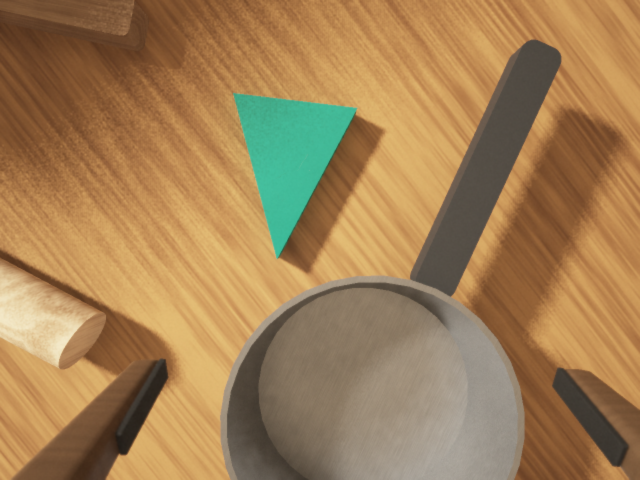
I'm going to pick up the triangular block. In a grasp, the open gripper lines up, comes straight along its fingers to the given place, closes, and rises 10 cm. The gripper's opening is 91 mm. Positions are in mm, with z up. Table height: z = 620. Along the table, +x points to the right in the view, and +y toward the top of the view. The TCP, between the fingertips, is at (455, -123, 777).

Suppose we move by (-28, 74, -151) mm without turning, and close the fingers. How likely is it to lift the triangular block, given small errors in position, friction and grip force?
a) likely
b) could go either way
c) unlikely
a
